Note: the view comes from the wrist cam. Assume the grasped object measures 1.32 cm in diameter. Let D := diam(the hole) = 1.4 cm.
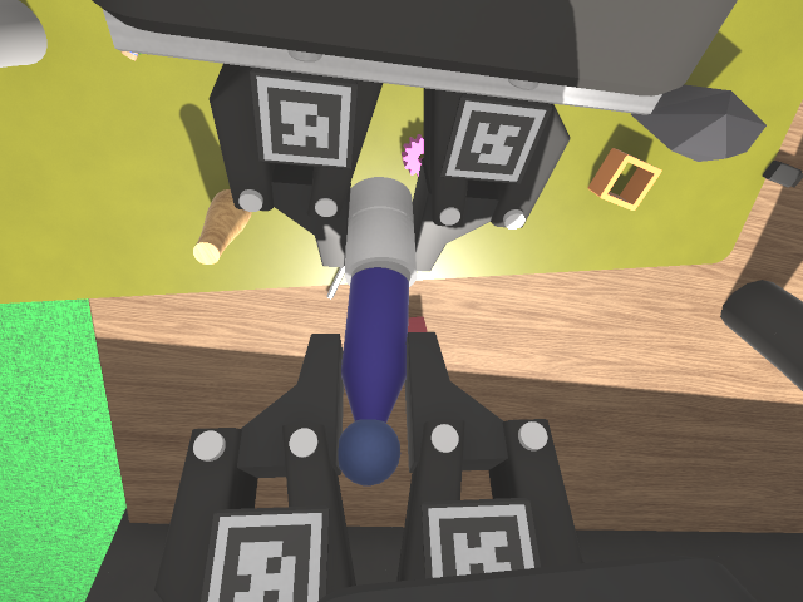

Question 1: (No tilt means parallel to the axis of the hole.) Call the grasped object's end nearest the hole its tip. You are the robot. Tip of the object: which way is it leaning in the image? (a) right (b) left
a
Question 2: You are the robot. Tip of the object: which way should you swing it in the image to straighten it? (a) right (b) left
b
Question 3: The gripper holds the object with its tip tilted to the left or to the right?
The tip is tilted to the right.
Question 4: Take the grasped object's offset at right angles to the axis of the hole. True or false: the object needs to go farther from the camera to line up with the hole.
True
